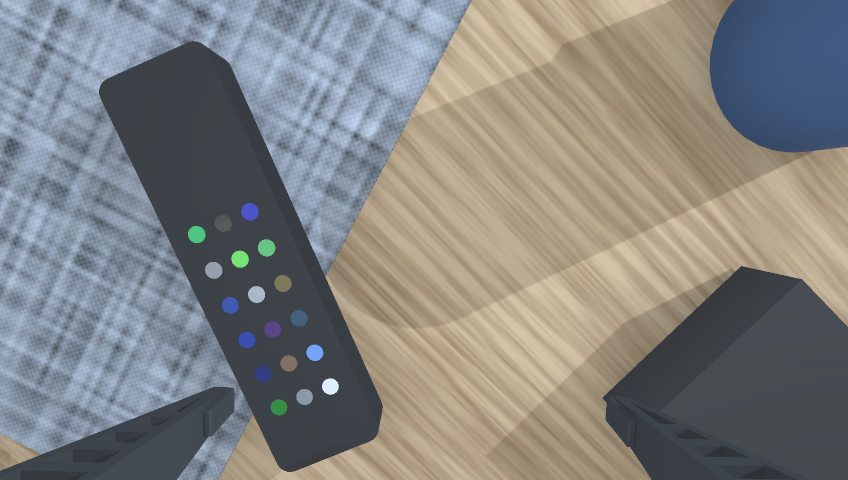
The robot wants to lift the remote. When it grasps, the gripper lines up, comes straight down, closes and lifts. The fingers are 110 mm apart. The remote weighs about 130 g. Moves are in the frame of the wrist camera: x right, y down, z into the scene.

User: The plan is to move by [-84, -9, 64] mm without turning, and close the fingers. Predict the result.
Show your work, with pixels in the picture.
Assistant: Open fingertips: [111, 325] and [356, 331]
Their height above the table: 6 mm
Way in: clear.
The fingers overlap it by 13 mm from their tips.
Width at the pads: 49 mm
Once gripped, the pads press on it about 15° from head-on.
Weight: about 130 g
Center of mass: [253, 264], 32 mm horizontally from the middle of where it's gripped
The pads can hold that.
Answer: It's held firmly, and lifts cleanly.
